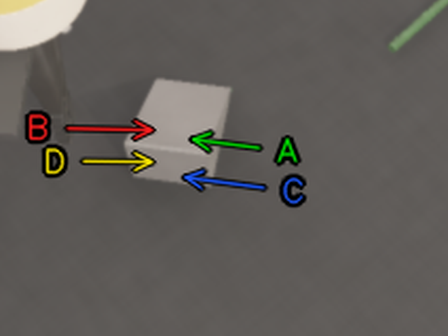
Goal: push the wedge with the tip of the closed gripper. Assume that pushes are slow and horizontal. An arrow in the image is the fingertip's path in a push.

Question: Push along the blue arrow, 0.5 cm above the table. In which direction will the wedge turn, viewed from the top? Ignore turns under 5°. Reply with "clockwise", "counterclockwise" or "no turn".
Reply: clockwise

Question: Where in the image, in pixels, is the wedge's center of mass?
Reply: (178, 135)

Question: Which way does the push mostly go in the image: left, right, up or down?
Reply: left

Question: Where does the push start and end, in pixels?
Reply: From (263, 187) to (185, 177)
